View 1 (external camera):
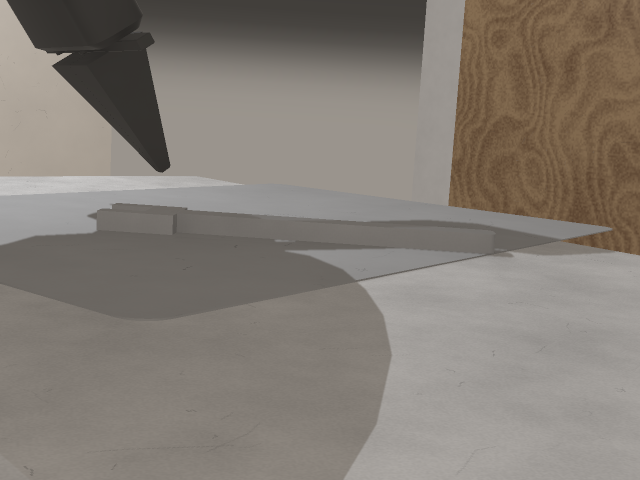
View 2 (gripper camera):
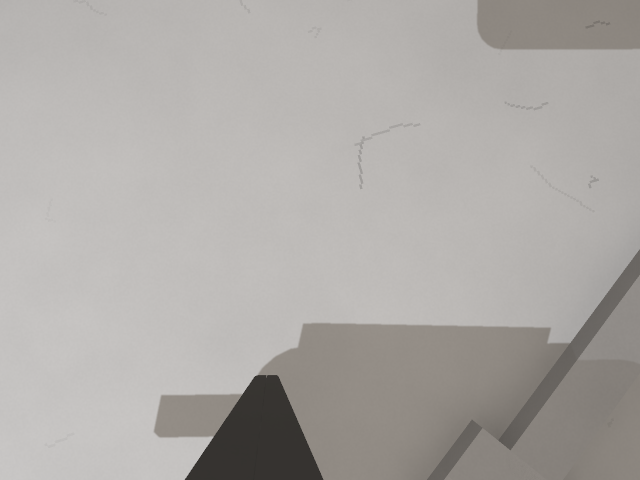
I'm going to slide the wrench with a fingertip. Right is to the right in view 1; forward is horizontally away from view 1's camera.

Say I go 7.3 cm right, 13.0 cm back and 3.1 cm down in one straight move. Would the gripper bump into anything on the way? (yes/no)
yes
